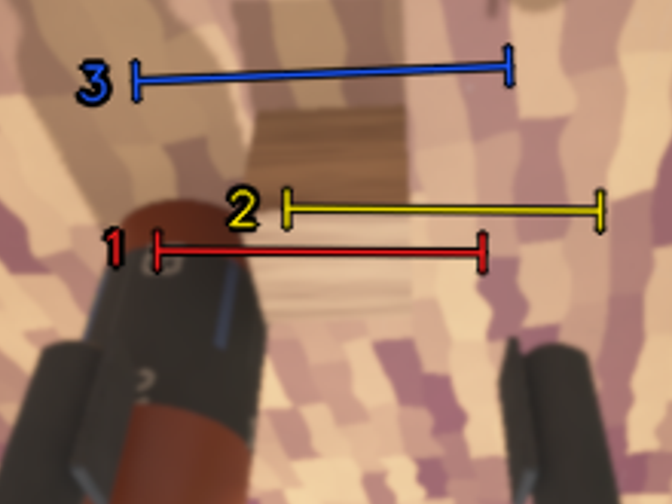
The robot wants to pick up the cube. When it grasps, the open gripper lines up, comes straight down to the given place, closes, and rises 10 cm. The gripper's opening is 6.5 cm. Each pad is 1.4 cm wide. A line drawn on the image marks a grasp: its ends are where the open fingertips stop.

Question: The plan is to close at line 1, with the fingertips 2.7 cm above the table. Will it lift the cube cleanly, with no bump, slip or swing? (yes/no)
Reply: yes
